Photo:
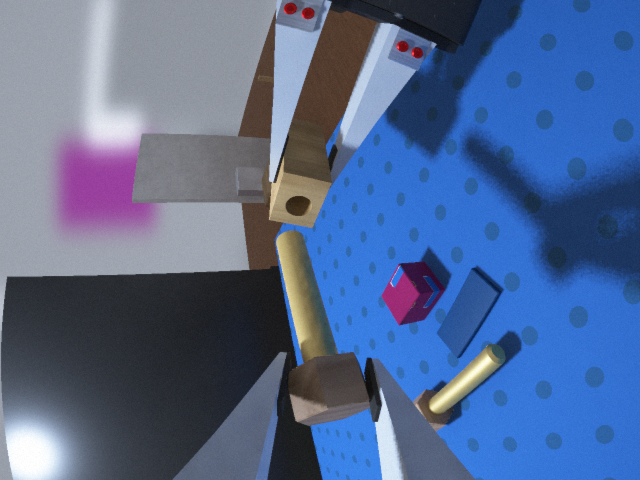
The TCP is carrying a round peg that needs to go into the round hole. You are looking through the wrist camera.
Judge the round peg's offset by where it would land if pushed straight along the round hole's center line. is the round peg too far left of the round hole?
yes
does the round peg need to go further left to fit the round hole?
no
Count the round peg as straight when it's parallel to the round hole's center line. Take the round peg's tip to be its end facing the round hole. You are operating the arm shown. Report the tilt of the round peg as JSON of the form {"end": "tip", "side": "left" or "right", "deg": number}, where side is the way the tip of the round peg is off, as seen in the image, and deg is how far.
{"end": "tip", "side": "left", "deg": 10}
